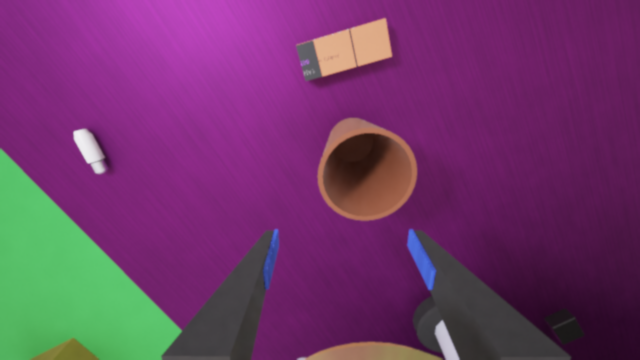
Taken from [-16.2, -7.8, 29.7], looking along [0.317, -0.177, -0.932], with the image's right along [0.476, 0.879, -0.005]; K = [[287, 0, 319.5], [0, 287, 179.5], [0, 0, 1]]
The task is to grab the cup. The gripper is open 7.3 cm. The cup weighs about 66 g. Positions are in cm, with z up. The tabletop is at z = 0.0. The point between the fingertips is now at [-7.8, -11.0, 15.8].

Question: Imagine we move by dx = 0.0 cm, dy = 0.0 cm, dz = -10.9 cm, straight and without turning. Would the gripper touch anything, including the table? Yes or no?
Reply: Yes

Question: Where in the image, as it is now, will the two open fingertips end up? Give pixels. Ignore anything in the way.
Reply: [295, 172] and [374, 172]

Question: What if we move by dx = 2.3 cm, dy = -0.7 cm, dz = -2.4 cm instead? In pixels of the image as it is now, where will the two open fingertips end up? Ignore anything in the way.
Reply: [293, 247] and [401, 247]

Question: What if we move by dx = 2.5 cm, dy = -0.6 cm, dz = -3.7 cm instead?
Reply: [296, 238] and [399, 238]

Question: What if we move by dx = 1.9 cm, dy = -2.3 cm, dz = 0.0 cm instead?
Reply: [261, 277] and [383, 277]

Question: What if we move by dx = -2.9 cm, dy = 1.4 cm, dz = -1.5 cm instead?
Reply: [276, 174] and [404, 173]
